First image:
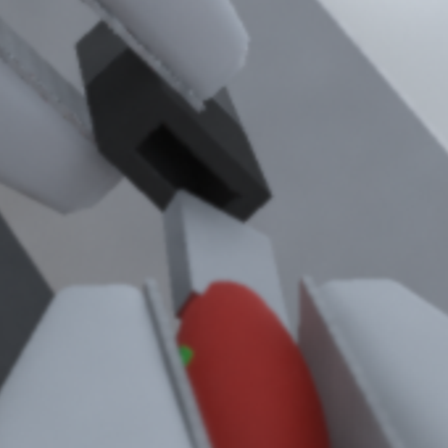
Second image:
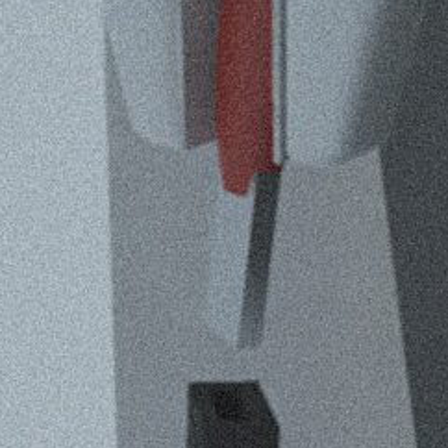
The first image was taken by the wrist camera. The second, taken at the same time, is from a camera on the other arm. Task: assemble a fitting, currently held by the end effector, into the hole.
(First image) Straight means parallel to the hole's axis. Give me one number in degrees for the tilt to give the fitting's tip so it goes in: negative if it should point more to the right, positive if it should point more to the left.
+4°
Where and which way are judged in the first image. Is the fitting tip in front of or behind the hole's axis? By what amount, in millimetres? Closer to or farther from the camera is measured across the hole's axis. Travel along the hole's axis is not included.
Behind, 2.5 mm
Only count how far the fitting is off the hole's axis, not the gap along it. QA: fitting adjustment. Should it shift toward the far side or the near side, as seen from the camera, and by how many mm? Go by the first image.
Near side, 2.5 mm
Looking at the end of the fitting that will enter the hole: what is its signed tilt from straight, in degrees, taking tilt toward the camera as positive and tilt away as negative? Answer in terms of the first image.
2°
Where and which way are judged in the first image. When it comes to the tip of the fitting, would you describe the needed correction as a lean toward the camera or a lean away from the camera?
Away
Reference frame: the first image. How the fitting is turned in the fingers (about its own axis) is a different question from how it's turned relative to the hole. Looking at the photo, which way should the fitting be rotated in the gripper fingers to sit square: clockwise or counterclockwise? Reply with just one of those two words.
counterclockwise
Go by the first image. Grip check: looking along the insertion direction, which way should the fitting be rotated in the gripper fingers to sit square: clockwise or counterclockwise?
Counterclockwise
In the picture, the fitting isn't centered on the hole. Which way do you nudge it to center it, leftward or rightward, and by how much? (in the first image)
Leftward, 1.0 mm
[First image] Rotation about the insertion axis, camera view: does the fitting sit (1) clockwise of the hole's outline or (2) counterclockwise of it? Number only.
2
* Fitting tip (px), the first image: (215, 224)
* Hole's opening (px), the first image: (185, 174)
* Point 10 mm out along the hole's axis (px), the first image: (199, 216)
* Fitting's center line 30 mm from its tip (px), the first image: (246, 407)
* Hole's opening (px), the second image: (232, 403)
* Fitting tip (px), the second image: (231, 335)
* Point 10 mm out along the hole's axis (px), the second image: (234, 313)
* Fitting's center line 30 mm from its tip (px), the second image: (263, 51)
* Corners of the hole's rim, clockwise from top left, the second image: (210, 388), (240, 387), (255, 419), (222, 420)
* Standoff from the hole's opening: 6.7 mm
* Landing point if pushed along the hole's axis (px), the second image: (229, 394)
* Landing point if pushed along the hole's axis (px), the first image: (205, 195)
